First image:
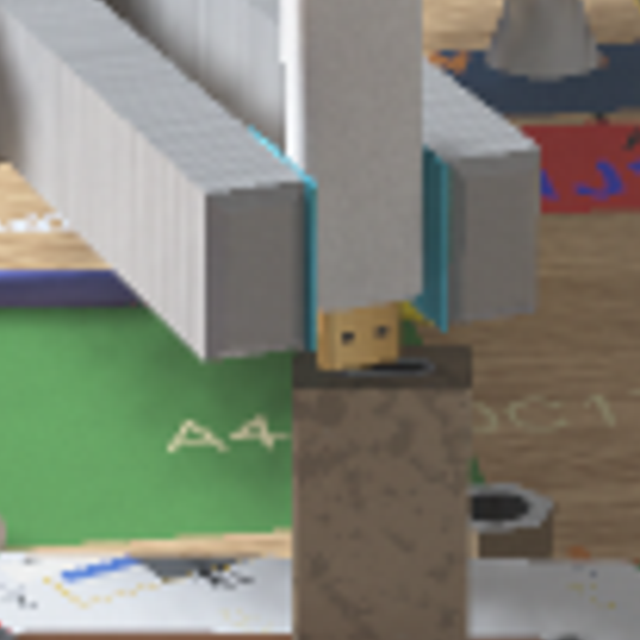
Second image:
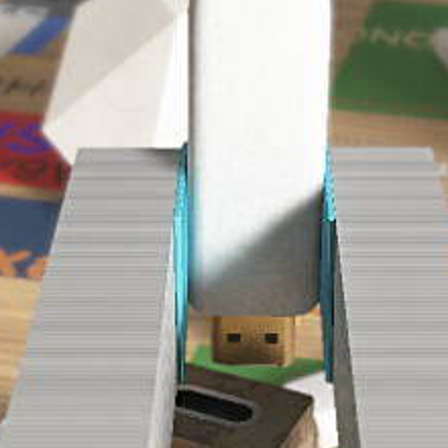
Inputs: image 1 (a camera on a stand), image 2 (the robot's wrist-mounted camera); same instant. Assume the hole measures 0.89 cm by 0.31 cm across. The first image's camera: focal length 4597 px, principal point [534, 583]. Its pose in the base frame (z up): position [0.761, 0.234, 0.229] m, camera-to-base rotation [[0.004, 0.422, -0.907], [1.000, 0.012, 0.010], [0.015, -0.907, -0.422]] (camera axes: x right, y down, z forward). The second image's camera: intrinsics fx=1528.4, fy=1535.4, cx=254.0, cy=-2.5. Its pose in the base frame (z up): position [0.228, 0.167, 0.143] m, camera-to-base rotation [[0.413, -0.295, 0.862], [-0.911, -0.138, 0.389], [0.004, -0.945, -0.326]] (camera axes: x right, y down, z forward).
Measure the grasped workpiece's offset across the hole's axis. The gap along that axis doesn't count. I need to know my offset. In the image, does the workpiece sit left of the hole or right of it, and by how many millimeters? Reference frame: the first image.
Left of it, 2.2 mm
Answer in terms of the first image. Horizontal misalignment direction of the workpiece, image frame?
left
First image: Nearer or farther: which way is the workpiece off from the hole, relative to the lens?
Nearer
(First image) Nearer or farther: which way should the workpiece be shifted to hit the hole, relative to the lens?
Farther
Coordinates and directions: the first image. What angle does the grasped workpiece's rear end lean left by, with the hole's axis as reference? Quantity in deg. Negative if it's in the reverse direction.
1
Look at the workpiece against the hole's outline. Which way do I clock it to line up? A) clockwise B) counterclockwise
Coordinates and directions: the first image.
A
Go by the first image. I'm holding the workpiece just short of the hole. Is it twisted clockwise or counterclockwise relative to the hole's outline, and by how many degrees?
Counterclockwise, 24 degrees.
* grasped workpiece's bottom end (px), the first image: [359, 362]
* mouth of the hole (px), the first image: [382, 366]
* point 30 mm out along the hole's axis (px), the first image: [382, 73]
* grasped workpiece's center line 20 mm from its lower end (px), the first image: [355, 165]
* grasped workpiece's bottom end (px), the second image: [252, 360]
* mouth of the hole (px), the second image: [210, 405]
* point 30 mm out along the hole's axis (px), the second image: [208, 120]
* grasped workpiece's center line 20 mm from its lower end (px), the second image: [255, 178]
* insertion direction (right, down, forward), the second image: [0.00, 0.95, 0.33]
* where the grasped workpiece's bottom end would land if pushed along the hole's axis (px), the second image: [252, 382]
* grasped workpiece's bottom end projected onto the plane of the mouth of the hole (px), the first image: [359, 387]
